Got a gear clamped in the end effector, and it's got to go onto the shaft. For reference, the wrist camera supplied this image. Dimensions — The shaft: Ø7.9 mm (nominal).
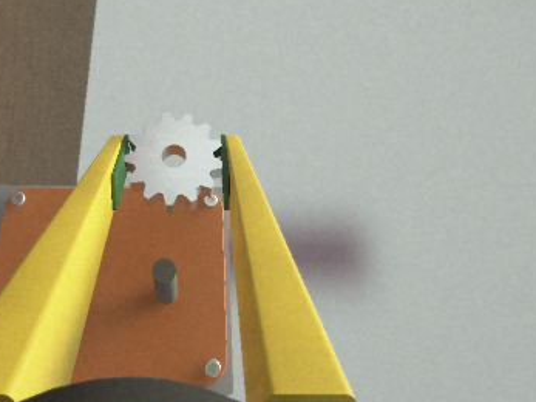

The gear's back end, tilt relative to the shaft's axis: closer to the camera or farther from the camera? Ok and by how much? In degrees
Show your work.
If it were straight, the gear would be seen about 22° from end-on
It's seen about 22° from end-on
Its back end leans 22 - 22 = 0°
=> 0 degrees

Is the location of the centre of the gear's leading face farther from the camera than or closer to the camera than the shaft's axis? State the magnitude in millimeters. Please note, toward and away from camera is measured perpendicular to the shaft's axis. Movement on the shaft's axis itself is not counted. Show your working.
Leading end at (174, 166), shaft at (164, 270)
Gap along the axis ≈ 1.6 mm
Pushed straight on, it lands at (174, 167)
Its miss has a component of 101.2 px farther from the camera
Scale that way ≈ 2.87 px/mm
Offset = 101.2 / 2.87 = 35.3 mm
=> farther, 35.3 mm

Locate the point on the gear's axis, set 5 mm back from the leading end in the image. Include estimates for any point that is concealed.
(174, 160)

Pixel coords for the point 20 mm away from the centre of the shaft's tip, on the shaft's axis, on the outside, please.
(161, 255)

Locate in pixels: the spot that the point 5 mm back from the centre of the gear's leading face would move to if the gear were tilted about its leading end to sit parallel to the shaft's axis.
(174, 160)

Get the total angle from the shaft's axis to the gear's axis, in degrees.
0 degrees
